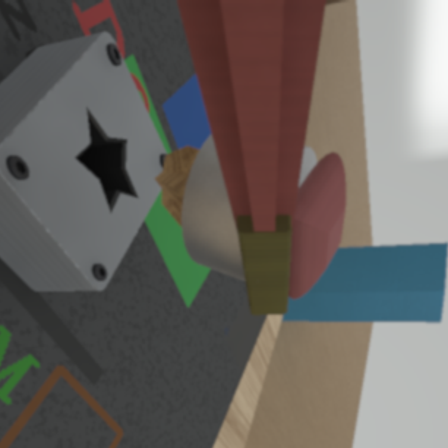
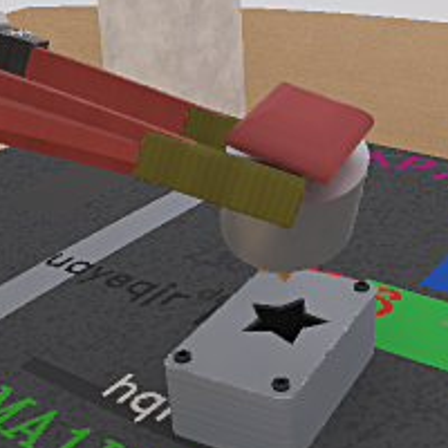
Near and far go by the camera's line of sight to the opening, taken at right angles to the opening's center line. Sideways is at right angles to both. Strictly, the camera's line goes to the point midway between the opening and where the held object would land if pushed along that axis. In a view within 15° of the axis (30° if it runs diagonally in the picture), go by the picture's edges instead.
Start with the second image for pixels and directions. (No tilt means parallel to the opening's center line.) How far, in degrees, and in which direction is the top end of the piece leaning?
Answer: 7° to the right
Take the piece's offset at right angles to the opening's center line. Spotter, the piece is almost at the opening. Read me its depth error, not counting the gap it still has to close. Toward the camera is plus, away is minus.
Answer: +8.2 mm
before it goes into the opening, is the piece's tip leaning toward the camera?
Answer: no
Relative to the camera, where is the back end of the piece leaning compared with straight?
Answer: Toward the camera
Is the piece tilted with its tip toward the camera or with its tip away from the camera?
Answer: It's tilted 18° with its tip away from the camera.
